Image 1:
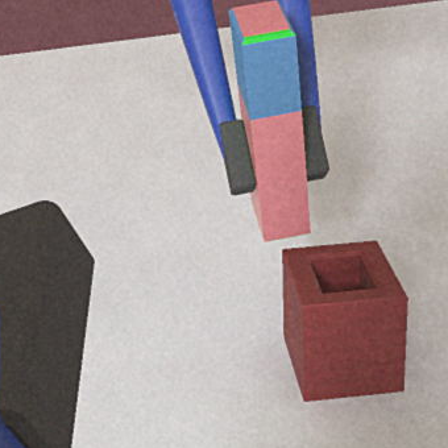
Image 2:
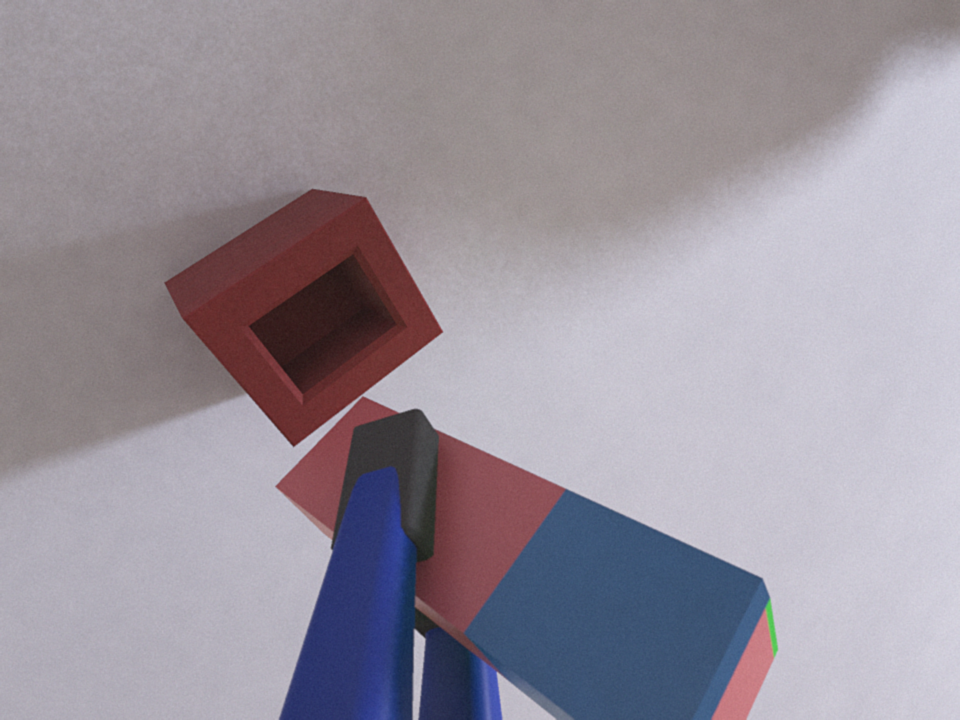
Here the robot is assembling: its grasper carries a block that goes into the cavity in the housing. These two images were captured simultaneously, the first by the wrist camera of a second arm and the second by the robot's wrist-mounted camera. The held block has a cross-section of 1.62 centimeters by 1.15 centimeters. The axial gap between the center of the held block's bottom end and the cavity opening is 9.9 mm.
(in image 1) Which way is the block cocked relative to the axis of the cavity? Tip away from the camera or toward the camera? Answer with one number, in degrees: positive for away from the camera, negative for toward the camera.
13
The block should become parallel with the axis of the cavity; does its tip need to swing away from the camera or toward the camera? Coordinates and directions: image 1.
Toward
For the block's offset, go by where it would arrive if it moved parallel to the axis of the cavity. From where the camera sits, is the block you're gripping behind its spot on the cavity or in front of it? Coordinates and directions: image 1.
Behind
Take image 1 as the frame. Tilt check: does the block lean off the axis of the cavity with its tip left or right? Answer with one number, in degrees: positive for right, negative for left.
3
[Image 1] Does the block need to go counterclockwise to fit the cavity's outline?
No
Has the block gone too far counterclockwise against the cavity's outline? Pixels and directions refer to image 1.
Yes
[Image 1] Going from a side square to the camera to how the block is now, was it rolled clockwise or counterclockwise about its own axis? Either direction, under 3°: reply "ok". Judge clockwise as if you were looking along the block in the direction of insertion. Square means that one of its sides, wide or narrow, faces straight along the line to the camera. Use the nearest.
Counterclockwise
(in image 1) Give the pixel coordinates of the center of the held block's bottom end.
(280, 220)
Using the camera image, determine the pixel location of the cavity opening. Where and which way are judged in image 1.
(342, 271)
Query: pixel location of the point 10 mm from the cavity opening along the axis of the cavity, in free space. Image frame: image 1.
(342, 234)
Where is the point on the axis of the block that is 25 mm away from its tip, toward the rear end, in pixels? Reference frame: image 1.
(272, 136)
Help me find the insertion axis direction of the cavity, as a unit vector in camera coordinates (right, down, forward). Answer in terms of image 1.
[0.04, 0.89, 0.45]
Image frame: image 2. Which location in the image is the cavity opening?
(329, 326)
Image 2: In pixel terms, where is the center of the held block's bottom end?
(339, 462)
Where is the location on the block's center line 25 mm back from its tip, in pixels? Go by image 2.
(462, 538)
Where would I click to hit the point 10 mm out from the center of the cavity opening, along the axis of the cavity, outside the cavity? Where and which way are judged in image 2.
(353, 344)
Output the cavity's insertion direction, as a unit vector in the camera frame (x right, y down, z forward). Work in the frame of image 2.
[-0.52, -0.29, 0.81]
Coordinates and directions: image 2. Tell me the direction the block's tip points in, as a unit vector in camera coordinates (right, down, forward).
[-0.70, -0.22, 0.68]
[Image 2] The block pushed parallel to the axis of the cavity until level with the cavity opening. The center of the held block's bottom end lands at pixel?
(318, 435)
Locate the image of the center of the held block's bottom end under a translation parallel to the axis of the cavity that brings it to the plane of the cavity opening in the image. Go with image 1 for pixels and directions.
(281, 255)
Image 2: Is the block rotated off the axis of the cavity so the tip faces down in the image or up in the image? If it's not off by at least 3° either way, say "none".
none
